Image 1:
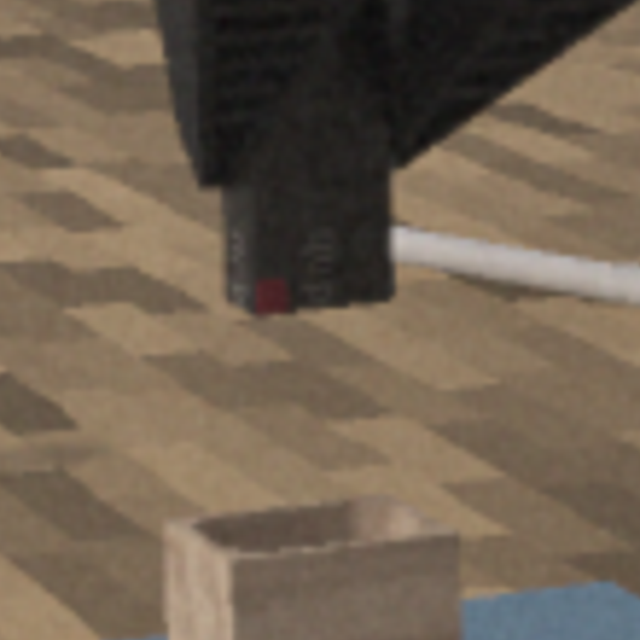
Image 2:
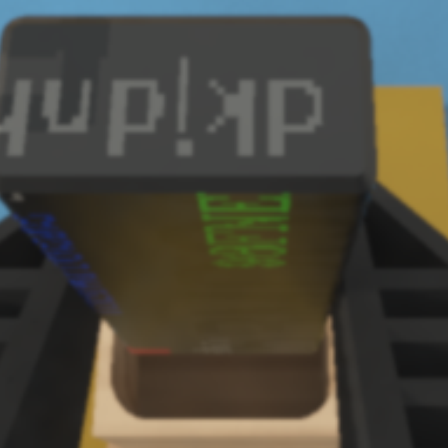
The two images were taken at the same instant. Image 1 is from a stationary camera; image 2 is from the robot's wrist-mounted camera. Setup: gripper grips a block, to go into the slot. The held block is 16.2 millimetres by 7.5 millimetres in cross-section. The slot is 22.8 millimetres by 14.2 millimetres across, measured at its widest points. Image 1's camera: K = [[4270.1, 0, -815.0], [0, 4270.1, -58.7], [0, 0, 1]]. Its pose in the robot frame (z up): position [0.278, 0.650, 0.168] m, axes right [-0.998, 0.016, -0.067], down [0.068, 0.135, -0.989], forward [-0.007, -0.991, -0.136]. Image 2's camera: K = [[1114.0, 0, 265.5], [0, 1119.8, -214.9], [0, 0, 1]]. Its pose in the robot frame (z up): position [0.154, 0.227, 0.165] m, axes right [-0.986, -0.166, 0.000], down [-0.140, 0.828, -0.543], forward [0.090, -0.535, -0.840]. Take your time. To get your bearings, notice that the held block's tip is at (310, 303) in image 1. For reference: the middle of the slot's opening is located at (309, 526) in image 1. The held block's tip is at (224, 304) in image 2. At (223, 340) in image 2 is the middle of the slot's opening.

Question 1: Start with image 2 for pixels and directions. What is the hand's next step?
It's lined up and straight, so slide it straight in.
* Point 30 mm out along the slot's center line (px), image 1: (300, 248)
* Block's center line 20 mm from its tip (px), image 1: (304, 115)
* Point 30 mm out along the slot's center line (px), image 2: (211, 293)
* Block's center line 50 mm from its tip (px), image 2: (191, 141)
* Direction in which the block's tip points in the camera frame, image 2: [0.00, 0.54, 0.84]
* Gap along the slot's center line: 24 mm
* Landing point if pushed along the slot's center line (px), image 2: (231, 340)
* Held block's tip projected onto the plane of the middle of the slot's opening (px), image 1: (317, 525)
